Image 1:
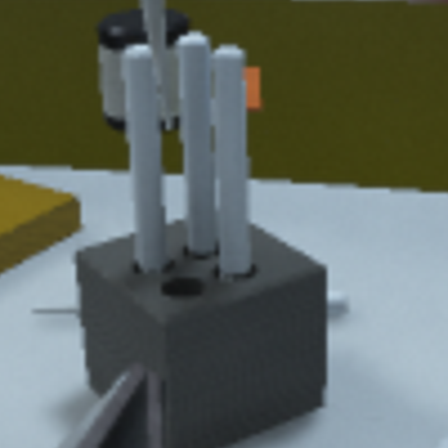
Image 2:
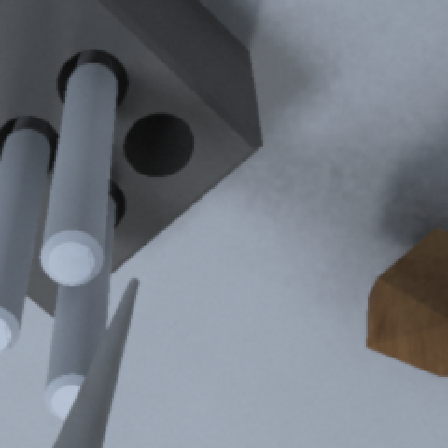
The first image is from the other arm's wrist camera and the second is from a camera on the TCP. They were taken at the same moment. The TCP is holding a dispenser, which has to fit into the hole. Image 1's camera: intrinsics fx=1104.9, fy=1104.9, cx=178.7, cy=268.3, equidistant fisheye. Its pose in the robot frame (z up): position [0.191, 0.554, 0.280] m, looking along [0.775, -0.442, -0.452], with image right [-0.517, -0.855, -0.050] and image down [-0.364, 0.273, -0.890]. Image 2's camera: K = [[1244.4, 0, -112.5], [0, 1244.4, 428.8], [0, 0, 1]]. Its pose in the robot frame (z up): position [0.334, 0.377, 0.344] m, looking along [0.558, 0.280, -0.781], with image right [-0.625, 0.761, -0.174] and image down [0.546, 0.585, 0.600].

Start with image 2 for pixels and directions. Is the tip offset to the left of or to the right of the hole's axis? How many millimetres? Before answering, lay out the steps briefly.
Tip at (134, 281), hole at (158, 145)
Gap along the axis ≈ 38.7 mm
Pushed straight in, it lands at (139, 158)
Its miss has a component of 19.1 px left
Scale that way ≈ 6.45 px/mm
Offset = 19.1 / 6.45 = 3.0 mm
So: left, 3.0 mm

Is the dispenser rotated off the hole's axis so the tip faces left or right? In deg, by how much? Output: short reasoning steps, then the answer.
Tip at (134, 281)
30 mm back along its center line: (82, 434)
If it were straight, that would be at (129, 412)
The difference has a component of 47.3 px left
At about 8.63 px/mm, that's 47.3 / 8.63 = 5.5 mm
Its tail end leans asin(5.5 / 30) = 11° that way, so its tip points right
So: right, 11°

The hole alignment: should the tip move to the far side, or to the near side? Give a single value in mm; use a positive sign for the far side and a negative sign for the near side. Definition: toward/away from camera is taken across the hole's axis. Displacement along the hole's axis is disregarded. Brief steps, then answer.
Image 2: tip at (134, 281), hole at (158, 145)
Image 1: tip at (169, 129), hole at (183, 287)
Let g be the gap along the axis, d the offset away from image 2's camera, and s the offset to the right in image 2
s ≈ -3.0 mm
In image 2 it looks 17.7 mm out along the axis: 0.41 g + 0.91 d + 0.02 s = 17.7
In image 1 it looks 35.8 mm out along the axis: 0.88 g + 0.12 d - 0.45 s = 35.8
Solving: g = 38.9 mm, d = 2.0 mm
So: -2.0

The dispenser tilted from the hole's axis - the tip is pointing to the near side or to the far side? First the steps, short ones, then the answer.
Tip at (134, 281)
30 mm back along its center line: (82, 434)
If it were straight, that would be at (129, 412)
The difference has a component of 26.5 px to the far side
At about 6.82 px/mm, that's 26.5 / 6.82 = 3.9 mm
Its tail end leans asin(3.9 / 30) = 7° that way, so its tip points to the near side
So: near side
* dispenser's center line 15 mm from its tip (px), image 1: (160, 63)
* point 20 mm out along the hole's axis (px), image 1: (179, 210)
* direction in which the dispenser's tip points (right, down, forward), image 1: [0.13, 0.96, 0.25]
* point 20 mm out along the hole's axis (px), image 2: (158, 203)
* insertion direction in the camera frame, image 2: [0.17, -0.60, 0.78]
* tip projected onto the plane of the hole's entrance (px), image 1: (178, 281)

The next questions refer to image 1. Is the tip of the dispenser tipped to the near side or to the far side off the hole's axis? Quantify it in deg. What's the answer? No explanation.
near side, 12°

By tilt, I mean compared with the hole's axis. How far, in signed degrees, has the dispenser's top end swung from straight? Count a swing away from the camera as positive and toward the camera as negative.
+12°
